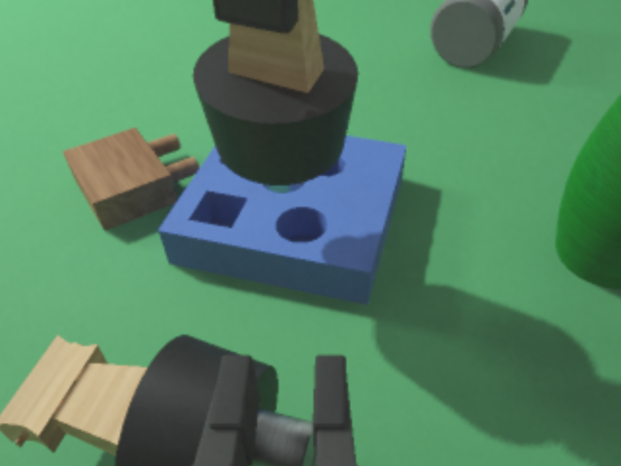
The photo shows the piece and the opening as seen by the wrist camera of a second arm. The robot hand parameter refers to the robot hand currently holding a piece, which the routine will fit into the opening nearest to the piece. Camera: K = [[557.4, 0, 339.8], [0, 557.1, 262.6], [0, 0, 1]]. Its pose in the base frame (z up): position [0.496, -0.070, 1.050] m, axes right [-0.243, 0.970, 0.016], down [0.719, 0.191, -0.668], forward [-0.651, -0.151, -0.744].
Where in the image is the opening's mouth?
(301, 224)

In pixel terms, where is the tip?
(283, 175)

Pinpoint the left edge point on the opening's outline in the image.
(275, 225)

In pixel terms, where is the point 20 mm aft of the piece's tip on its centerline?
(279, 125)

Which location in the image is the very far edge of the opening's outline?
(300, 206)

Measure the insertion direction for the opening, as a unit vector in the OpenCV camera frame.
[-0.02, 0.67, 0.74]

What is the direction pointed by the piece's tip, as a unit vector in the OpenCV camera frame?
[-0.04, 0.61, 0.79]

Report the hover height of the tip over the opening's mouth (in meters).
0.0224

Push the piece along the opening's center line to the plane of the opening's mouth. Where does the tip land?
(286, 226)

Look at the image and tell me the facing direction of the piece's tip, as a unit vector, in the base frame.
[-0.07, -0.04, -1.00]

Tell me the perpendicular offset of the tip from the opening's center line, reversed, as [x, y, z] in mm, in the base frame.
[-2.2, 4.7, 0.0]

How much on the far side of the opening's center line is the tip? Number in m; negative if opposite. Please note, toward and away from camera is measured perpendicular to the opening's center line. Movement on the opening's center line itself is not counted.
-0.0005

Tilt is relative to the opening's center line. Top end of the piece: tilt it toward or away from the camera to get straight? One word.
away

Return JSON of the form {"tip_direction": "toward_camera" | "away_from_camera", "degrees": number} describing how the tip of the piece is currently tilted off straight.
{"tip_direction": "away_from_camera", "degrees": 5}

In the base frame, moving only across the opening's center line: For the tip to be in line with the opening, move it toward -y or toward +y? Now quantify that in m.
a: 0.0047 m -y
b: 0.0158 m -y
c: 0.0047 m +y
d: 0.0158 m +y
c

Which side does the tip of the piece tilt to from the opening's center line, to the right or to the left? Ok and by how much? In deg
1° left

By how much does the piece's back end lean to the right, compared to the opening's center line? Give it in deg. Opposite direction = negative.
1

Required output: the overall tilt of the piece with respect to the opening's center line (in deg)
5
